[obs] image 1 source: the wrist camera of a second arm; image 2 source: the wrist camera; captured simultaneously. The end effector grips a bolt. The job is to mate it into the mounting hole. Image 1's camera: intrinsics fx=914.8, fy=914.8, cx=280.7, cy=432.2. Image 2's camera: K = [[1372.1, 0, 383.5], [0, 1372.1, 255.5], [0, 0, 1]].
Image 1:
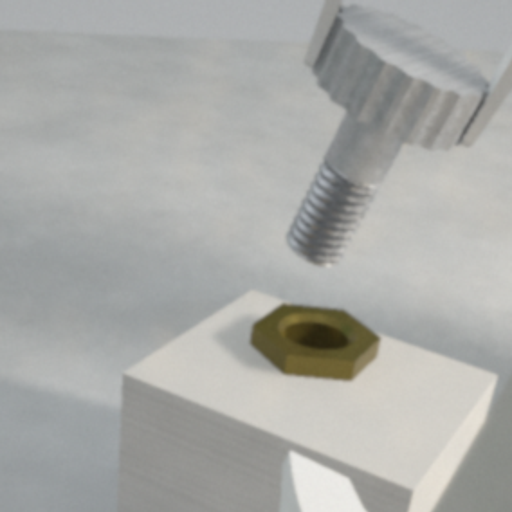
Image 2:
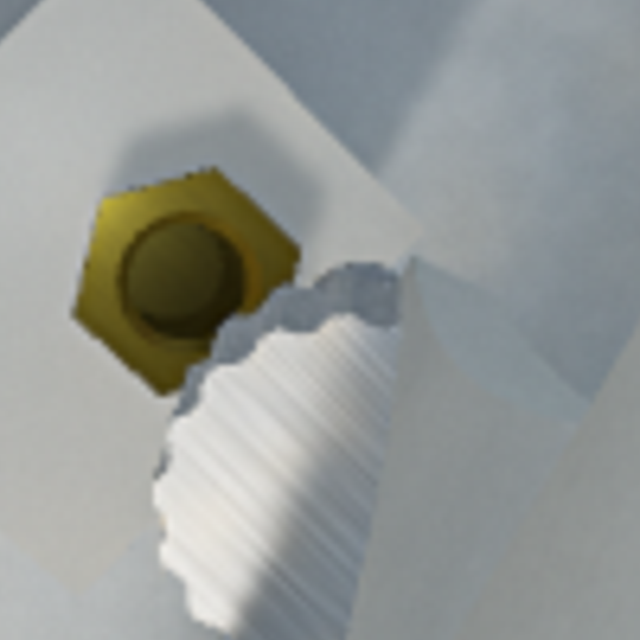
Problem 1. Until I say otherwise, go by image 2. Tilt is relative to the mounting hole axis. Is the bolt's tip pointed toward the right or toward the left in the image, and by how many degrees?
Toward the right, 13°
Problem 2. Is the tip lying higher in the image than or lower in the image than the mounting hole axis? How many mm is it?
4.8 mm lower
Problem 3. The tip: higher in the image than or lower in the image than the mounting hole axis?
Lower
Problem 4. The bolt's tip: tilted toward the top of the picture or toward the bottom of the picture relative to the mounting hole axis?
Up
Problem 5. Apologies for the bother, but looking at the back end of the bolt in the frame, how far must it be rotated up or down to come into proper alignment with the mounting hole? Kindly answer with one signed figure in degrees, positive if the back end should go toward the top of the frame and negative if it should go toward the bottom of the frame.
+12°
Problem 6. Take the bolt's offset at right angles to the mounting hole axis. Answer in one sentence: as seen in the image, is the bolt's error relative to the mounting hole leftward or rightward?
Its error is rightward.
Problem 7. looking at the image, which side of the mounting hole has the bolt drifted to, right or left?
right
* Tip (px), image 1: [312, 249]
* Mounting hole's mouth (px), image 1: [317, 330]
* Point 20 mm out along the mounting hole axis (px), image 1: [327, 271]
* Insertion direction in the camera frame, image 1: [-0.13, 0.83, 0.54]
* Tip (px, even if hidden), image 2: [361, 316]
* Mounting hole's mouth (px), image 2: [189, 282]
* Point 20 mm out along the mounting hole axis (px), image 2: [201, 293]
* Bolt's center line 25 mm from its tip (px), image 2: [360, 371]
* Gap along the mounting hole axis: 15.7 mm
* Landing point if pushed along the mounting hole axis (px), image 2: [341, 306]
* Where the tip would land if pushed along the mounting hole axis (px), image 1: [305, 293]
